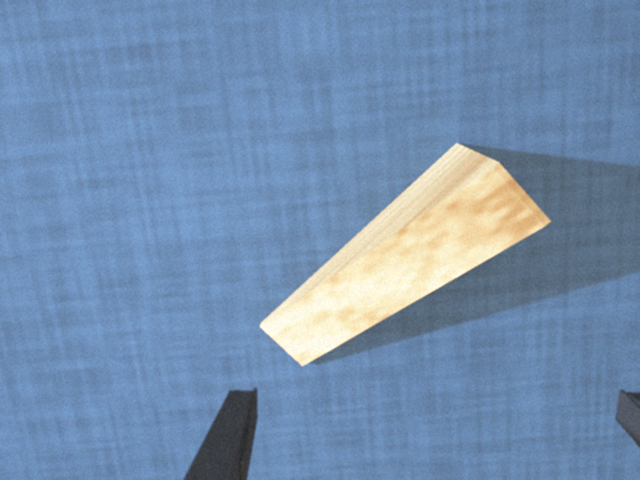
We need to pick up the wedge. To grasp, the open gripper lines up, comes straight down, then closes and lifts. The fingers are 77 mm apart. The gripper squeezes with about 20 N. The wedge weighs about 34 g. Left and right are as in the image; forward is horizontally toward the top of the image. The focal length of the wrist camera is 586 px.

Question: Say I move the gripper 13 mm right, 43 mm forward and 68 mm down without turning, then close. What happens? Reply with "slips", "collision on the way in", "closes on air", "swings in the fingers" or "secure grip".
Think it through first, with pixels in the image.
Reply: Open fingertips: (318, 158) and (568, 160)
Their height above the table: 24 mm
Way in: clear.
The fingers overlap it by 24 mm from their tips.
They meet a corner or a slope.
That's too steep for friction to hold.
Answer: slips
